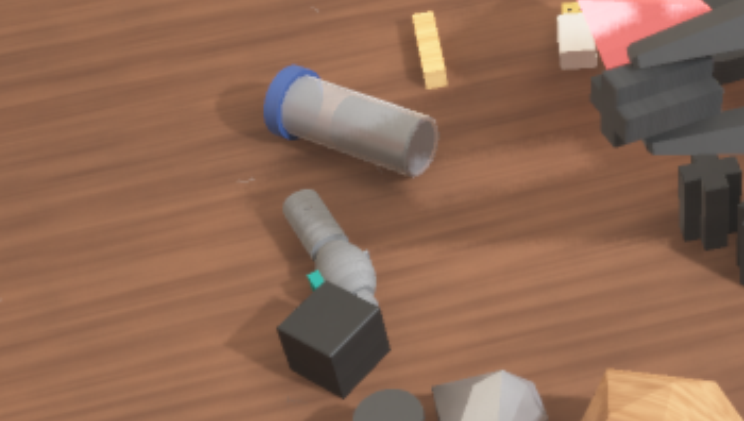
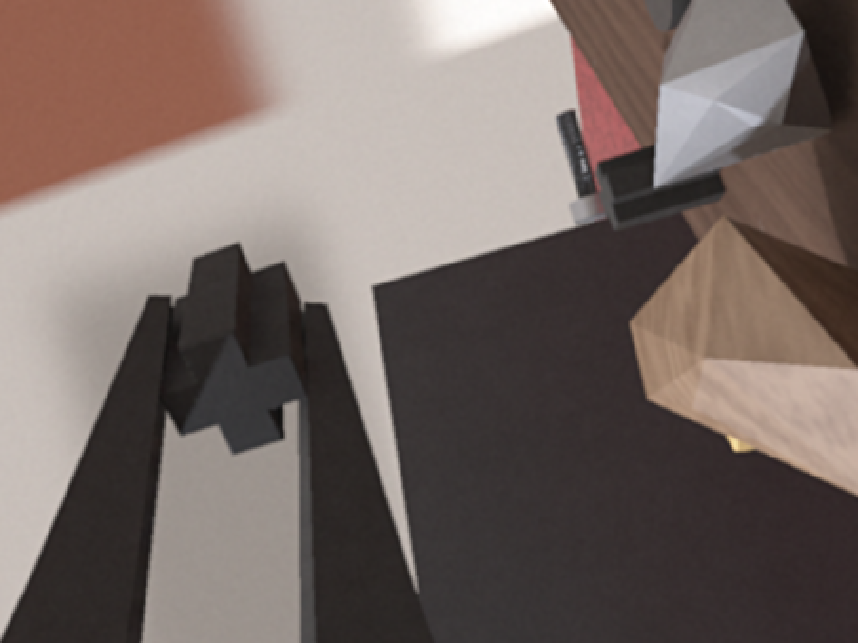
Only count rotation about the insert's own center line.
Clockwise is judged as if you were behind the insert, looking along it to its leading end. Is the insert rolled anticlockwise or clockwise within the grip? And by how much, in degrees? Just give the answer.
Anticlockwise, 24 degrees
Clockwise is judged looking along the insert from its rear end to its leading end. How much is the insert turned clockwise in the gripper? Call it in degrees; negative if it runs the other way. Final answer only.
-24
